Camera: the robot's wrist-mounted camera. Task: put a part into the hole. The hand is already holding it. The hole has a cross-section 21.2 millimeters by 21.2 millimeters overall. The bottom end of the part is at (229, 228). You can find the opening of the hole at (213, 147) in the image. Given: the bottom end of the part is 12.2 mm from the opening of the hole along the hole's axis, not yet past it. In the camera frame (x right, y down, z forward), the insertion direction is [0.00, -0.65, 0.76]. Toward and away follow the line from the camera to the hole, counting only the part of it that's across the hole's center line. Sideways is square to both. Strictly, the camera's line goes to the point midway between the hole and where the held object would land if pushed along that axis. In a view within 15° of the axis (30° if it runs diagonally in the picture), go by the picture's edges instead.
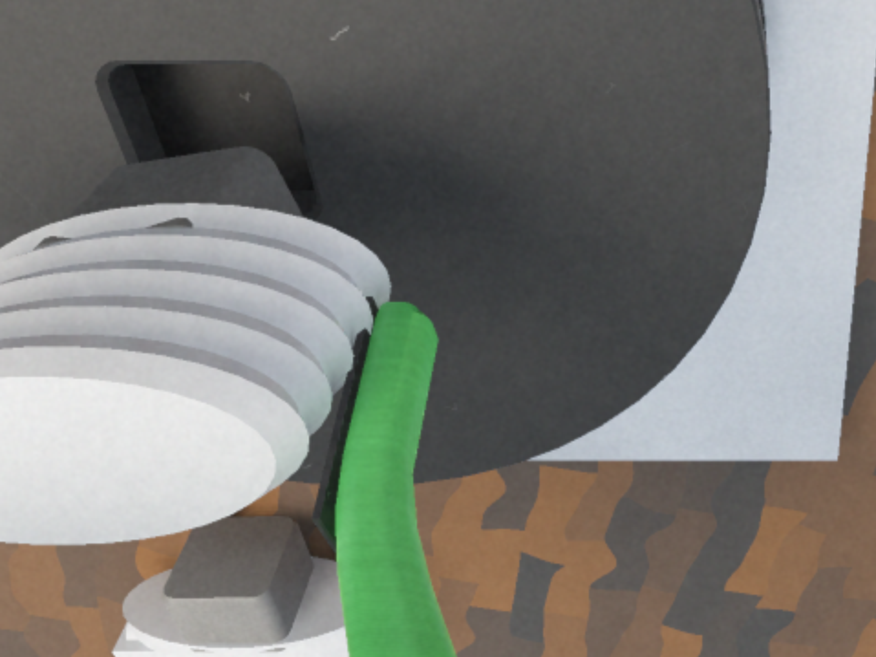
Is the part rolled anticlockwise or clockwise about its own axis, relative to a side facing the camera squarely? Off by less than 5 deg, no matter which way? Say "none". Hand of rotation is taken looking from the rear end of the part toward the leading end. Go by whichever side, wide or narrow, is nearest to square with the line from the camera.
clockwise
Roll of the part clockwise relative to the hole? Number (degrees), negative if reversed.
-12
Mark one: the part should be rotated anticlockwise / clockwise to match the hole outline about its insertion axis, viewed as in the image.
clockwise
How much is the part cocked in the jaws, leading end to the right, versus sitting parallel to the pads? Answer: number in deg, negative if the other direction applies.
5
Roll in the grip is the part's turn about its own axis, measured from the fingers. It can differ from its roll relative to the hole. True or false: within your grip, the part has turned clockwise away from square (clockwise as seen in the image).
False
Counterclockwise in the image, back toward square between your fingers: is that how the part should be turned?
No
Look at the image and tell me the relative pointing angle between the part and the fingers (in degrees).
15 deg
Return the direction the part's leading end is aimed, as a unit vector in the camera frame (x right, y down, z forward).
[0.09, -0.64, 0.76]
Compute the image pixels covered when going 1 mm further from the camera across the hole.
6.4
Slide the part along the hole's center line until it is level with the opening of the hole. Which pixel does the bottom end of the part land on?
(262, 174)
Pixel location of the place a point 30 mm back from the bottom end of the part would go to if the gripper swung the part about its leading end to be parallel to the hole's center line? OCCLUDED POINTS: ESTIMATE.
(121, 401)
